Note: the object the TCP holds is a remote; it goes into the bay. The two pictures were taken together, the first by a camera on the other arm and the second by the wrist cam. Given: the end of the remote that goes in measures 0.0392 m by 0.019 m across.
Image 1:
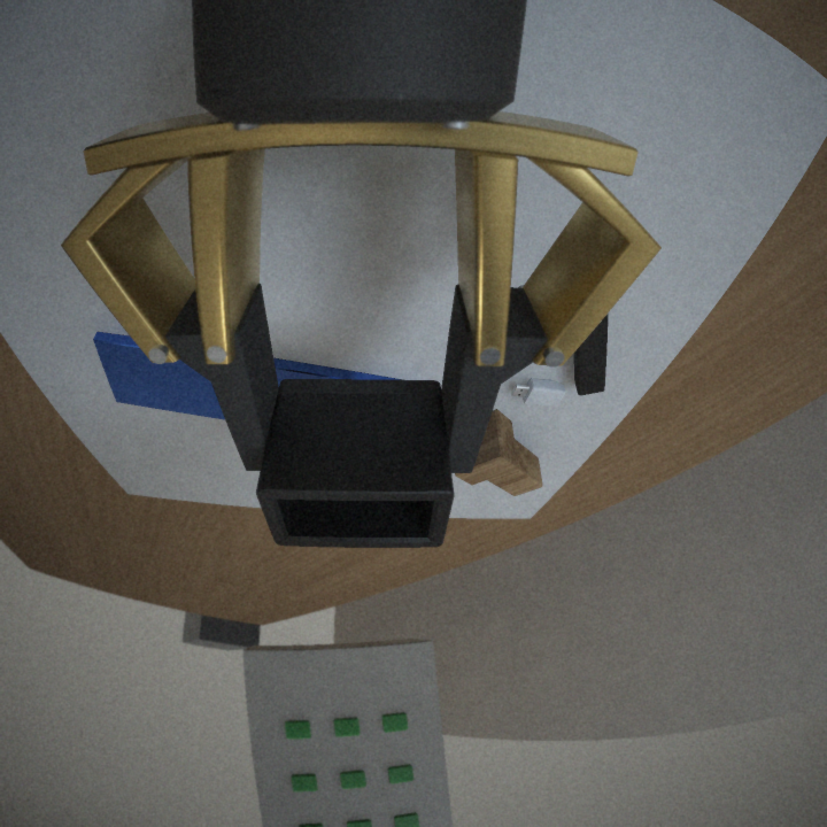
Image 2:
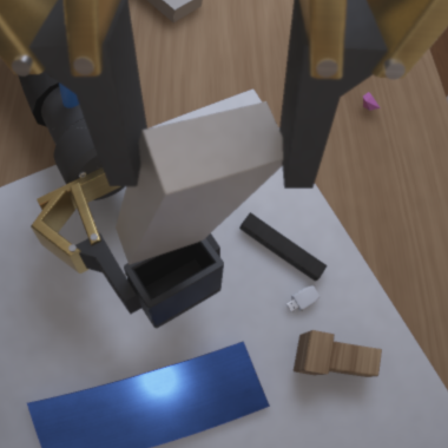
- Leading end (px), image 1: (335, 645)
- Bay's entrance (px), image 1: (356, 523)
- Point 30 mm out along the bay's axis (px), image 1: (353, 631)
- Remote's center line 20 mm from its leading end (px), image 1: (343, 730)
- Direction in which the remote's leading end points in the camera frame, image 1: [-0.10, -0.90, 0.42]
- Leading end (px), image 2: (159, 234)
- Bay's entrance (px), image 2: (173, 265)
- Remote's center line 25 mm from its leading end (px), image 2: (168, 221)
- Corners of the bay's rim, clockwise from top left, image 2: (133, 268), (194, 235), (214, 261), (151, 297)
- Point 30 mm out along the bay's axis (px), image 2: (170, 241)
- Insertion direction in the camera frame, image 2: [-0.12, 0.64, 0.76]
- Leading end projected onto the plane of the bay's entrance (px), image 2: (164, 263)
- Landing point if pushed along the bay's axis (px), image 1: (341, 515)

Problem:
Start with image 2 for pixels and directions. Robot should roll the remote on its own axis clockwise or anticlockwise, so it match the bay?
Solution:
anticlockwise

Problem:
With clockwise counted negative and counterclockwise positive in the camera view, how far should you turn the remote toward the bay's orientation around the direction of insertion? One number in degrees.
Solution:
+8.9°

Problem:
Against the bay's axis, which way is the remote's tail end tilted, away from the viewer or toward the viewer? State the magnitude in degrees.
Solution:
Toward, 15.2 deg

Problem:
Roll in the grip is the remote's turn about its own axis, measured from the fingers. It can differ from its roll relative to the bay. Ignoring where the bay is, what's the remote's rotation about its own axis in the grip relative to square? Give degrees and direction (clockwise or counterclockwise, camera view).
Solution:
23.5° counterclockwise

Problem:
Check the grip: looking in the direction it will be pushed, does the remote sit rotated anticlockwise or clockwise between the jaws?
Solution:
It sits rotated anticlockwise between the jaws.

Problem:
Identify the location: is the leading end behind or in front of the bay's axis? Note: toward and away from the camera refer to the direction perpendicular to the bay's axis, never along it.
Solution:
Behind

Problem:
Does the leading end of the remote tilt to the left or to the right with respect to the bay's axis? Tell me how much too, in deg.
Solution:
Left, 10.9 deg

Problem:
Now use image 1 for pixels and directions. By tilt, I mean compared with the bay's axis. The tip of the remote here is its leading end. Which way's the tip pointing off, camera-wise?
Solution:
Toward the camera.

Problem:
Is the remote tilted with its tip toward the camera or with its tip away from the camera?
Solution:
It's tilted 17.9° with its tip toward the camera.
